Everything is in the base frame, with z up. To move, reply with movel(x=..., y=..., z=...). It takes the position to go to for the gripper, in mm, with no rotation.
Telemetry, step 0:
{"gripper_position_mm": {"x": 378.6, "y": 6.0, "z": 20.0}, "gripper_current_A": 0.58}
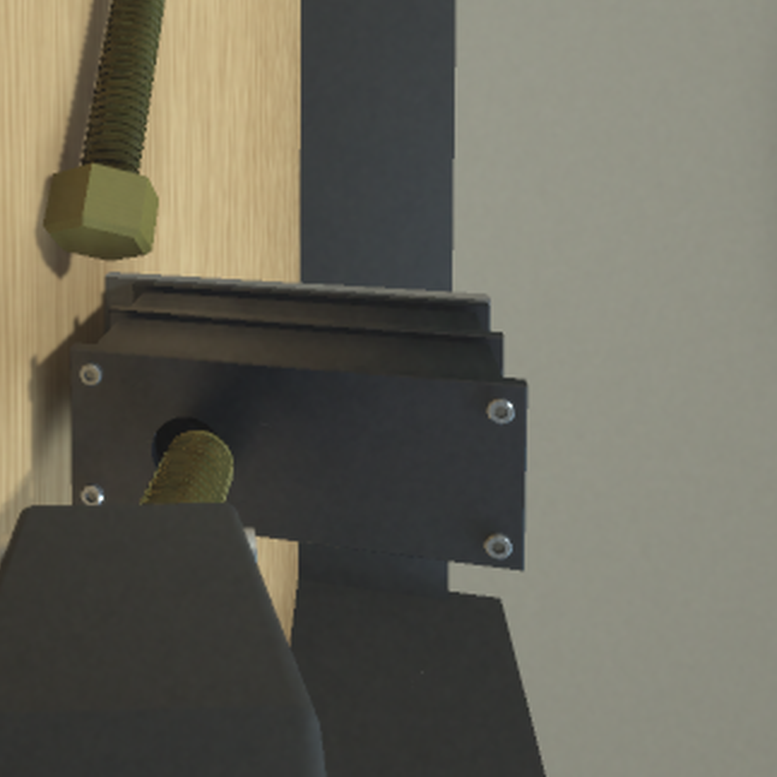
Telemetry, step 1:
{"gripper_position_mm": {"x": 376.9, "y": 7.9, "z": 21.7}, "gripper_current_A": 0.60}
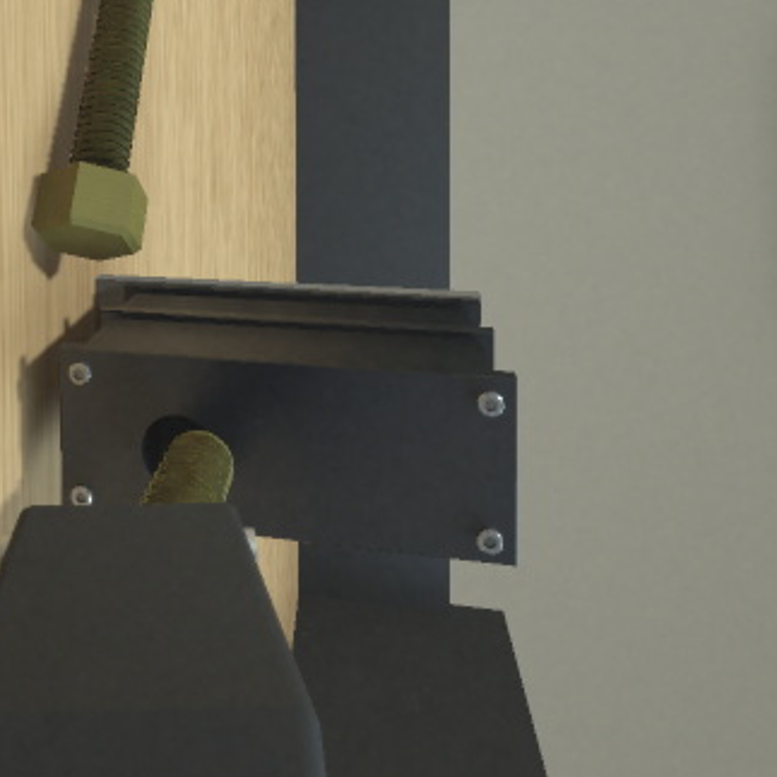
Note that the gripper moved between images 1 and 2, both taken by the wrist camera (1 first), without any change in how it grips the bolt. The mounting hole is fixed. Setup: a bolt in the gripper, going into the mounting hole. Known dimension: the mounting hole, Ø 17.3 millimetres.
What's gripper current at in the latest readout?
0.60 A
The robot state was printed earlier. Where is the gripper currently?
{"x": 376.9, "y": 7.9, "z": 21.7}
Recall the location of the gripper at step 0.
{"x": 378.6, "y": 6.0, "z": 20.0}
